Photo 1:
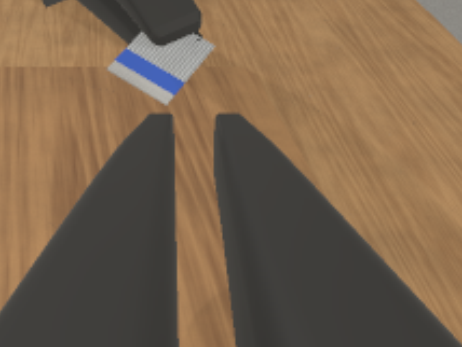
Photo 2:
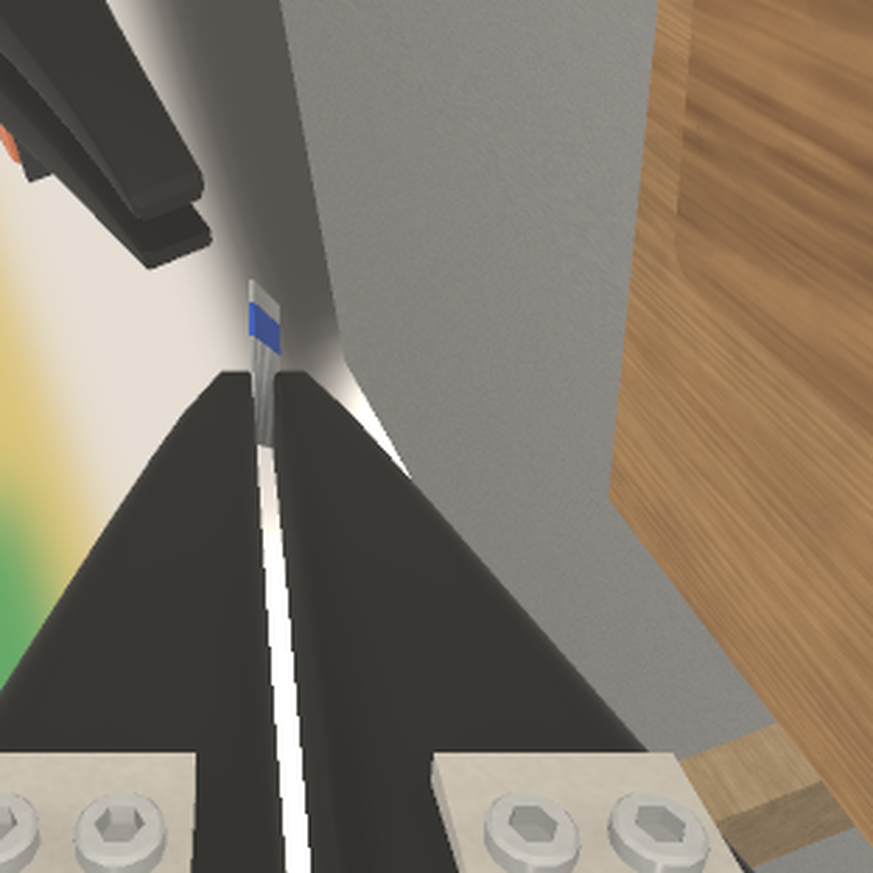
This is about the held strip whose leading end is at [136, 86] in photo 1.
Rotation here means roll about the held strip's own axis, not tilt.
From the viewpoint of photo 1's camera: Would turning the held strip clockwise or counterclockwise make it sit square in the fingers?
counterclockwise
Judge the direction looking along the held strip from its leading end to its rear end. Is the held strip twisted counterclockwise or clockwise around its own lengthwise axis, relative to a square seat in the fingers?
clockwise
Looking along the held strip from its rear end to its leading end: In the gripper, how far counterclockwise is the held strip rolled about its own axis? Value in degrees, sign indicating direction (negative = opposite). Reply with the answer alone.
15.4
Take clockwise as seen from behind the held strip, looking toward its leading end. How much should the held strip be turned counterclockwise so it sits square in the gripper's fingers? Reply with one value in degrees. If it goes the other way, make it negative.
-15.4
